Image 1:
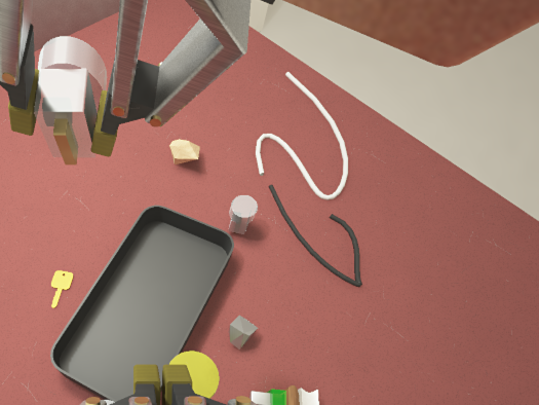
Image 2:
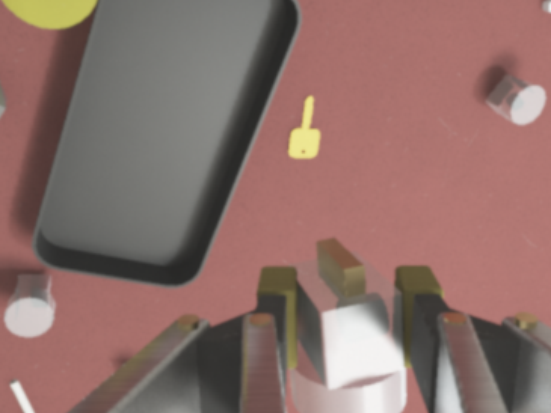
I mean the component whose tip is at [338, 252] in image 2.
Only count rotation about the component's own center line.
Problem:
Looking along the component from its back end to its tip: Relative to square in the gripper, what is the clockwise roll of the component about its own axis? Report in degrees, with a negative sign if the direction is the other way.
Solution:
+18

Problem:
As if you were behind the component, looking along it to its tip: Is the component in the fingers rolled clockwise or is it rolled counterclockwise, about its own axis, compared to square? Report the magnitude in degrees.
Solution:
18° clockwise

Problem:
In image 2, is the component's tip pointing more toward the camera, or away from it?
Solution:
toward
